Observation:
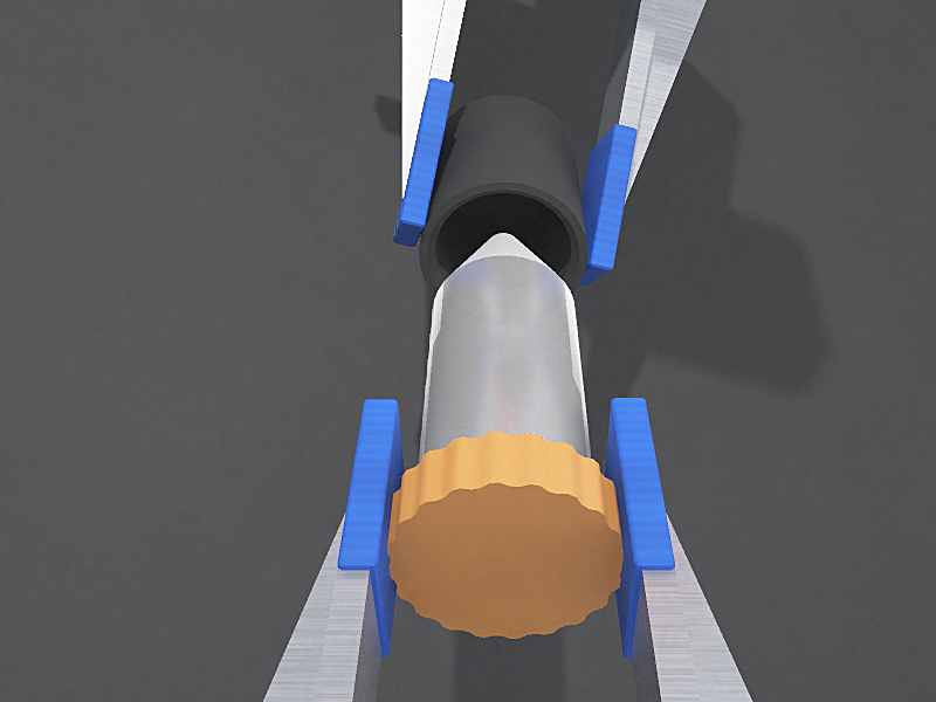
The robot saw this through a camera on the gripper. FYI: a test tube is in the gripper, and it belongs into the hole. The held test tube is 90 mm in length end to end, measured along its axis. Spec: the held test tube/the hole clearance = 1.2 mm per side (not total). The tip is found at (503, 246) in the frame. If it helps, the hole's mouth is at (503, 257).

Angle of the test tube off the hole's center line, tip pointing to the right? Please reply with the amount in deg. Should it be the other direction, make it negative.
0

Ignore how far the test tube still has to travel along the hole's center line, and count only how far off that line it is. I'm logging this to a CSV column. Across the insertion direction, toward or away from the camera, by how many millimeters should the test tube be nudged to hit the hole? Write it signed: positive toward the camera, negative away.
-4.4

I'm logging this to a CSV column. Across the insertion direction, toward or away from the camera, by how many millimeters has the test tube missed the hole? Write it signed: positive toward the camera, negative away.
4.4

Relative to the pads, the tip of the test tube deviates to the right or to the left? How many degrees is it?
0 deg

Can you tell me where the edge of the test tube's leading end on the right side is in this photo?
(519, 246)

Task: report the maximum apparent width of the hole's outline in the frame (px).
137

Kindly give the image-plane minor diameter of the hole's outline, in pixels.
115

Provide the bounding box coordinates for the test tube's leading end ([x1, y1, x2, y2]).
[487, 233, 519, 260]

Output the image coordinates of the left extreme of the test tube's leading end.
(487, 247)

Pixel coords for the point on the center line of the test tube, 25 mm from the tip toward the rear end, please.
(503, 312)

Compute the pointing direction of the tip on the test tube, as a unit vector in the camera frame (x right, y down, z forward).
[0.02, -0.62, 0.78]

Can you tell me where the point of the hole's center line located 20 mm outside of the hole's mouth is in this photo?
(503, 308)

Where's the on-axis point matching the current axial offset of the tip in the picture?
(503, 263)

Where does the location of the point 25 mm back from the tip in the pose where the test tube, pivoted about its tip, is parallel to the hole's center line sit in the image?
(503, 313)

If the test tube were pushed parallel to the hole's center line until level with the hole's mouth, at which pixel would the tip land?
(503, 241)

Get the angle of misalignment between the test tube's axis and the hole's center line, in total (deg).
0
